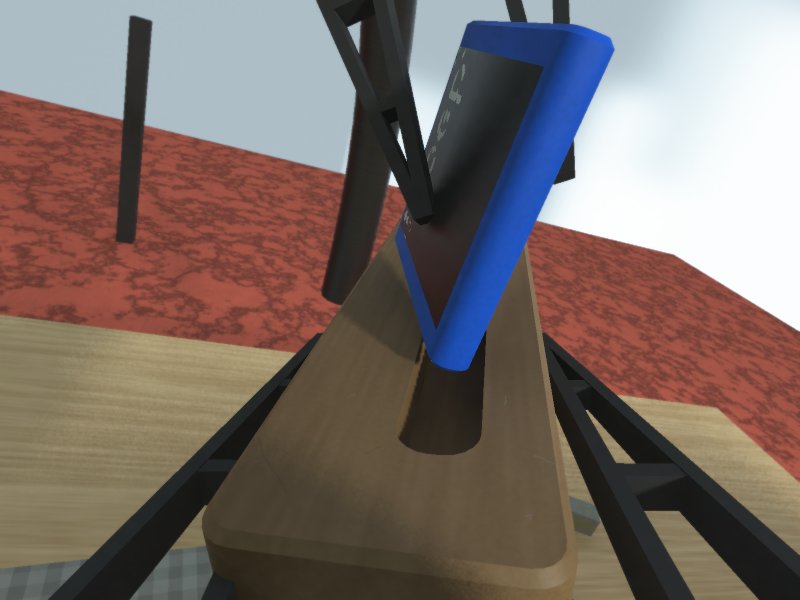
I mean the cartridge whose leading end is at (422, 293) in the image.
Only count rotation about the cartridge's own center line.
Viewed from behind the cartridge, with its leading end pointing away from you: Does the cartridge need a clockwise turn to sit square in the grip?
Yes
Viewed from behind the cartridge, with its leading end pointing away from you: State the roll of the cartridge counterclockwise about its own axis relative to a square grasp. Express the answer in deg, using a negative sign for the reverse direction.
+20
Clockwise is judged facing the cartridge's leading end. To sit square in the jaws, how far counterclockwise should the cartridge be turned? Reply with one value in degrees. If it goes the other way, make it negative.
+20
